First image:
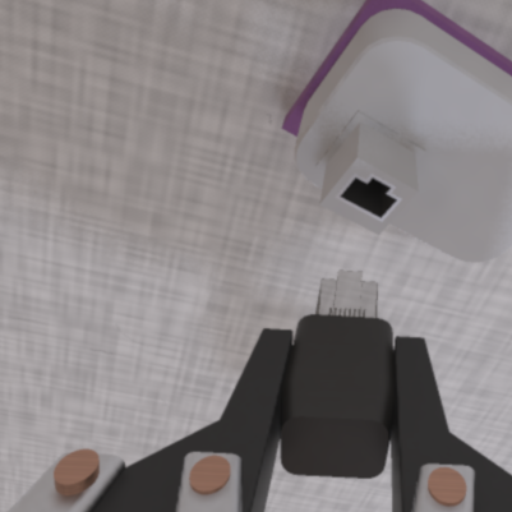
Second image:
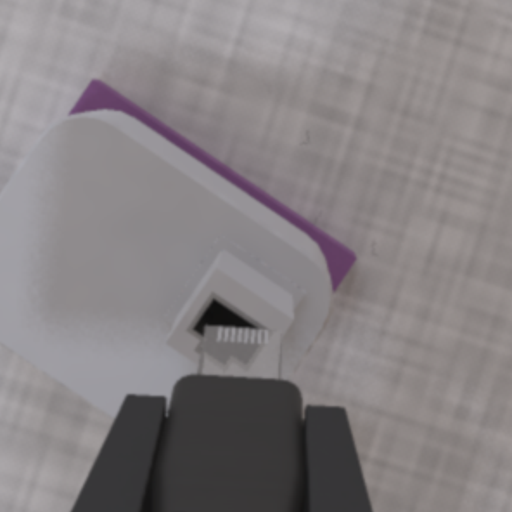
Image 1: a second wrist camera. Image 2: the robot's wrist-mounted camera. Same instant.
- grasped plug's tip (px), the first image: (348, 293)
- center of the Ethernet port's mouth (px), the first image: (368, 198)
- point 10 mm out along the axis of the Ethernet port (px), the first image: (367, 226)
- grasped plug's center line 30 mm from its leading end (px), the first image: (338, 408)
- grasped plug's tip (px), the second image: (242, 346)
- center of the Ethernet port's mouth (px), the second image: (229, 331)
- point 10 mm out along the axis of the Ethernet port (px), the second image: (225, 350)
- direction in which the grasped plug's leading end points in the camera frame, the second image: [-0.02, -0.26, 0.97]
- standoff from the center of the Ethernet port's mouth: 23.9 mm
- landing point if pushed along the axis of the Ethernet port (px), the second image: (248, 300)
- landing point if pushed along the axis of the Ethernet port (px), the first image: (354, 216)
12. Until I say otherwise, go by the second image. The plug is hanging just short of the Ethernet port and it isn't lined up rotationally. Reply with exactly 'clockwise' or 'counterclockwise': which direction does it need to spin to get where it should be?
clockwise
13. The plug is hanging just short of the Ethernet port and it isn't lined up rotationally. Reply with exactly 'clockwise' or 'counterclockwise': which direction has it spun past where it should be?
counterclockwise
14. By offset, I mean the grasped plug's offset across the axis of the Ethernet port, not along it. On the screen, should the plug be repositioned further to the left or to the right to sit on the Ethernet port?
It should be repositioned further to the left.
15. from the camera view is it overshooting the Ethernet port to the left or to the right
to the right
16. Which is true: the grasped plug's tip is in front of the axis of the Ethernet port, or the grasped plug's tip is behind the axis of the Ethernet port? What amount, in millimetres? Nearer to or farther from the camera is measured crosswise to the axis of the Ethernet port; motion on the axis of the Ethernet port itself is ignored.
in front, 6.3 mm
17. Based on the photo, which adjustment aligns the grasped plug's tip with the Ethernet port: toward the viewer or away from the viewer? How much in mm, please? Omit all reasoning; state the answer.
away, 6.3 mm
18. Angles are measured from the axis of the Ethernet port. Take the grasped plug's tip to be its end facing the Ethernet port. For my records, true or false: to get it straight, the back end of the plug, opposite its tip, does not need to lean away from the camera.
True
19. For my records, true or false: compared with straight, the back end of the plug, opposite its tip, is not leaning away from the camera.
False
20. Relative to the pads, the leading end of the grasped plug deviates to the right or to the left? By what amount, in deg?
0°
